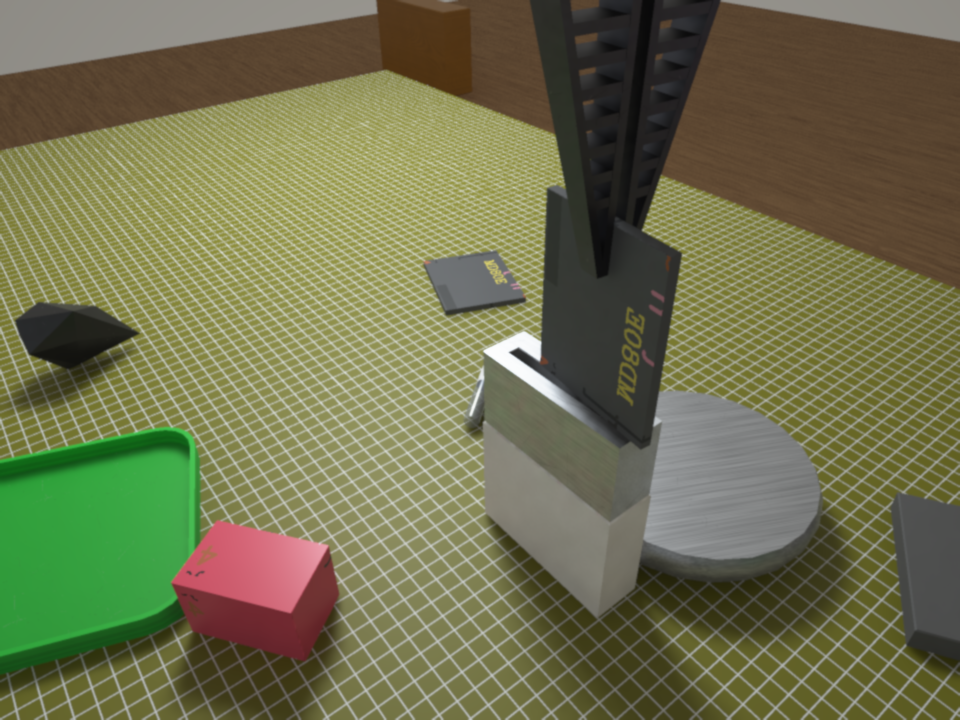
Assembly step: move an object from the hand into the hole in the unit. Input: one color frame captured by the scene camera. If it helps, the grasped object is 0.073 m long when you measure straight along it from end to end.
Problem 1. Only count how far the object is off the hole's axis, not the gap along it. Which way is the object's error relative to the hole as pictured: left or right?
Right

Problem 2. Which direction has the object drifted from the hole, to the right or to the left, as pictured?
It has drifted to the right.

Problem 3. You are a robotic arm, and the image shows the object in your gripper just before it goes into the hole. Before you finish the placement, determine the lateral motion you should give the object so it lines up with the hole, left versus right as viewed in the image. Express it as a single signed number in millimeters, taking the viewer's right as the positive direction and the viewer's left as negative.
-10.3 mm

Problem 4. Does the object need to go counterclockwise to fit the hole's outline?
Yes

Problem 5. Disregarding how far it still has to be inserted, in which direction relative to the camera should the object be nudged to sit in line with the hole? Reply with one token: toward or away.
away
